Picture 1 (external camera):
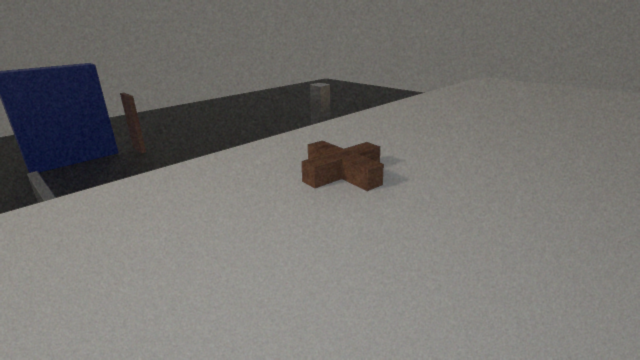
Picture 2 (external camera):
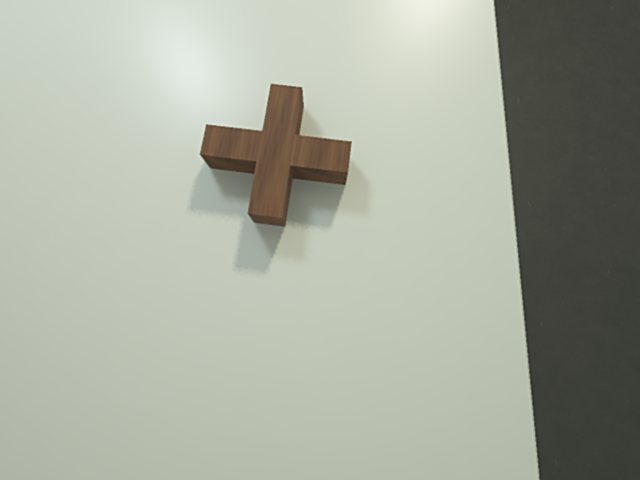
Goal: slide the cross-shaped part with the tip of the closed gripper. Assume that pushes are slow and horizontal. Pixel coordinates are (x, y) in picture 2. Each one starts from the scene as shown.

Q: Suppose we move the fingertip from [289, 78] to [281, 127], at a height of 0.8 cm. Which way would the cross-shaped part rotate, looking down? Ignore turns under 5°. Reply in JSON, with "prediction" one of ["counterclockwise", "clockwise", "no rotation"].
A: {"prediction": "no rotation"}

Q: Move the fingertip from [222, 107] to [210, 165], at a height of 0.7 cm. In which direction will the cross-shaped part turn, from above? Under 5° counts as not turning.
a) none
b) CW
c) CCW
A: c

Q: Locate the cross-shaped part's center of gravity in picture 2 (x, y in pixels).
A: [278, 155]

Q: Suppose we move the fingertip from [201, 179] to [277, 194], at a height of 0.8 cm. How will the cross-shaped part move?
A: It slides, and turns counterclockwise by about 20° (seen from above).

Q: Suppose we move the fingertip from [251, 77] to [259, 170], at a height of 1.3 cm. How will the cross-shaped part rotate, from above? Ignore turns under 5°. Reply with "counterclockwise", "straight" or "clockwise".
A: counterclockwise

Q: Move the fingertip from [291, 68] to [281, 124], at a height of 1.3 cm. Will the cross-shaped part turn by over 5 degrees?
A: No.

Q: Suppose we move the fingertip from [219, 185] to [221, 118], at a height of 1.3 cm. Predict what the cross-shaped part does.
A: It slides, and turns clockwise by about 35° (seen from above).

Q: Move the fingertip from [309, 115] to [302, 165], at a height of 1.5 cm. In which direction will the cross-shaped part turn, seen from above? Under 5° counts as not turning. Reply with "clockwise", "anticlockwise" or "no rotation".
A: clockwise

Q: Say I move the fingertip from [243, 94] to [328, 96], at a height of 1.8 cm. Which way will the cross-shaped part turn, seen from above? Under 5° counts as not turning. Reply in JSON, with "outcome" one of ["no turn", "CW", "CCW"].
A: {"outcome": "CW"}

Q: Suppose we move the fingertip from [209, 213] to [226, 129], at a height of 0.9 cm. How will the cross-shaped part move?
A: It slides, and turns clockwise by about 35° (seen from above).
